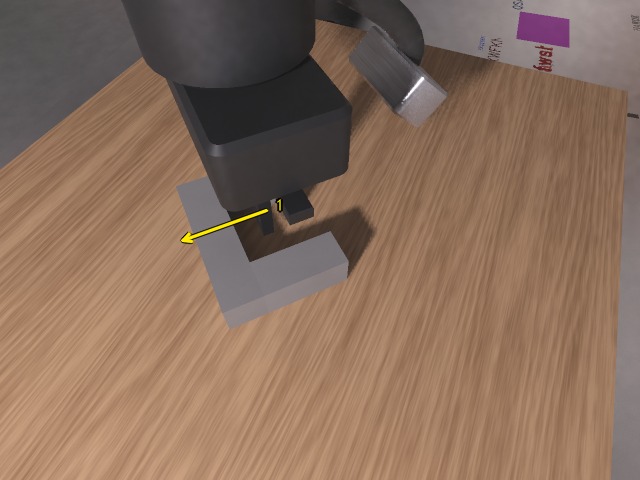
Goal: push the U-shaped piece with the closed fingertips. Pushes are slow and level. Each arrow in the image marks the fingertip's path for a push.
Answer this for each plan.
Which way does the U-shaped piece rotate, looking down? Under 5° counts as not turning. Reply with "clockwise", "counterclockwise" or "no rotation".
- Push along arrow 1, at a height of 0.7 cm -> counterclockwise
